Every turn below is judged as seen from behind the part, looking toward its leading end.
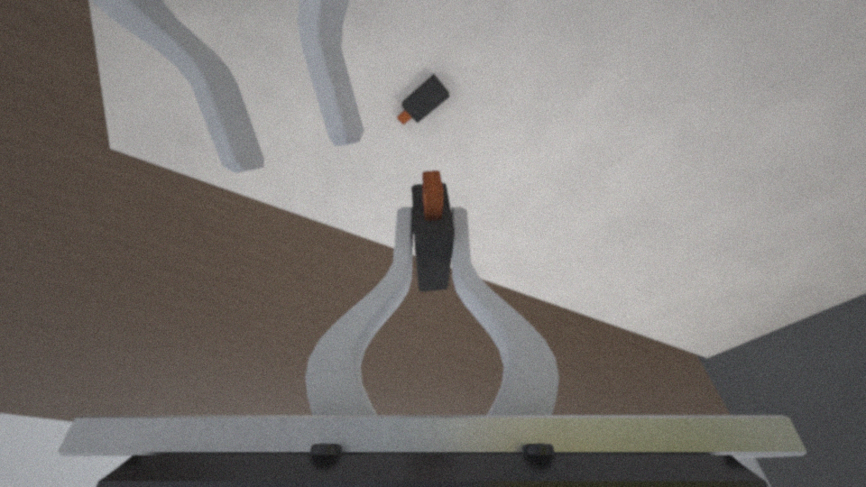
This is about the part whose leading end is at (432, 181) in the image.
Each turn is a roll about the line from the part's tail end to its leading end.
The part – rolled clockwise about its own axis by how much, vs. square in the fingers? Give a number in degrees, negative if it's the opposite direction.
6
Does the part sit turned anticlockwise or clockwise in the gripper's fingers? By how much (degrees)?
Clockwise, 6°
